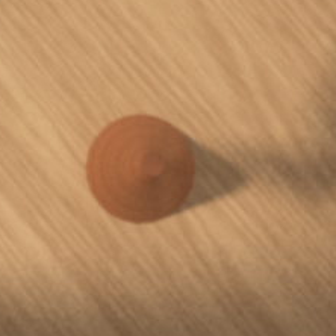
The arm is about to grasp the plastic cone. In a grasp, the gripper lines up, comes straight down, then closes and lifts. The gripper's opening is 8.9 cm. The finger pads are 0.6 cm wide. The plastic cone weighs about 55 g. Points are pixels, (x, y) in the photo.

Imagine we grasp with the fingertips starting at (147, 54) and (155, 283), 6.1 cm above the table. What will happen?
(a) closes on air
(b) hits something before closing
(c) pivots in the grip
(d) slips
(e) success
e
